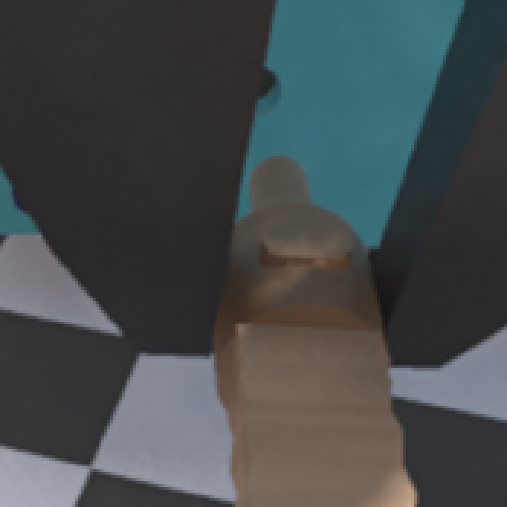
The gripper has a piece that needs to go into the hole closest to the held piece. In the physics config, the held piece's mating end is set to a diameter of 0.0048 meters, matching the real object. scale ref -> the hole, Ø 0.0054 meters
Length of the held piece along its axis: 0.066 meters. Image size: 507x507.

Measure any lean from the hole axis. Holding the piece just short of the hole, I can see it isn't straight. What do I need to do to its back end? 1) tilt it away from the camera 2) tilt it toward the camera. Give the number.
1

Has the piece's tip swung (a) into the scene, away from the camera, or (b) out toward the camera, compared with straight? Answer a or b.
a

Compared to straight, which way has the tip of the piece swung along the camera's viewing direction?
Away from the camera

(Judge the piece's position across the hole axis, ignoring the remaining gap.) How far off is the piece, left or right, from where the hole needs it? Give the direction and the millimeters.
1 mm right

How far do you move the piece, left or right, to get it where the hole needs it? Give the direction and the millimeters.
1 mm left

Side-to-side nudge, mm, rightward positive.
-1 mm

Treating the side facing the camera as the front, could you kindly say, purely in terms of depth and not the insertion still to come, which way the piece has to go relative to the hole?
Toward the front

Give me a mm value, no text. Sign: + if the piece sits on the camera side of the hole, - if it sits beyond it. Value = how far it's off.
-3
